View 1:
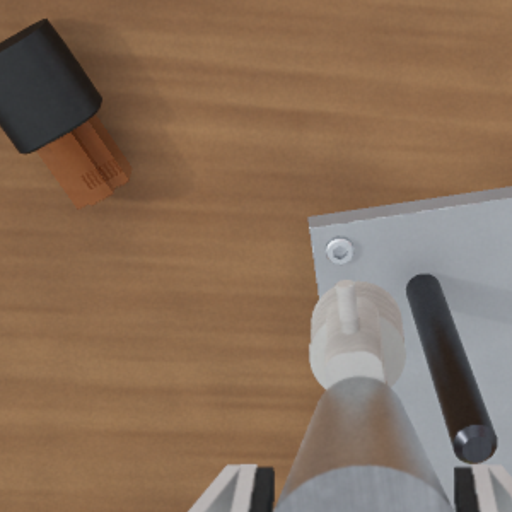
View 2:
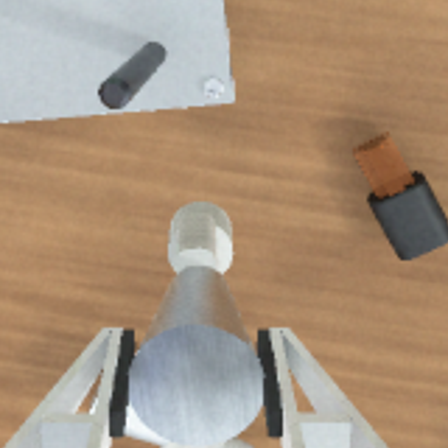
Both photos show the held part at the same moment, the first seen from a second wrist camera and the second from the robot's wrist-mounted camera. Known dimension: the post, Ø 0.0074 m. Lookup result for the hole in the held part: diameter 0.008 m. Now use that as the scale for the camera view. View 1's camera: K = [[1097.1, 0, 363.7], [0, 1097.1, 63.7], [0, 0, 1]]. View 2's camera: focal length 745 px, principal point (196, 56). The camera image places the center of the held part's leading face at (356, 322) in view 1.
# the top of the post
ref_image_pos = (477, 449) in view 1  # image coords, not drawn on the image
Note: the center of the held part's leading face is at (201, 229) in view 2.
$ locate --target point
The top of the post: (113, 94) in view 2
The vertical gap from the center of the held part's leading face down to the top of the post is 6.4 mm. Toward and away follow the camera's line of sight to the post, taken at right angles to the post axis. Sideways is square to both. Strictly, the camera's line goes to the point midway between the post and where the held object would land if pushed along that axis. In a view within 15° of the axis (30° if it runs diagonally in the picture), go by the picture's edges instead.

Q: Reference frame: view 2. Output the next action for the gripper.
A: Tilt the held part's rear end 5.9° to the left, pivoting on its leading end. Move the held part 30.4 mm to the left and 15.6 mm toward the viewer. Then push it straight on.
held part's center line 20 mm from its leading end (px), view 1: (358, 393)
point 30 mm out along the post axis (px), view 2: (77, 131)
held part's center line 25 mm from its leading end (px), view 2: (199, 290)
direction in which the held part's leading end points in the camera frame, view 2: [0.02, -0.22, 0.97]
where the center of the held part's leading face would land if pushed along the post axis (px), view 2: (203, 217)
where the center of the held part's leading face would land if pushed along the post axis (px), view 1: (352, 301)
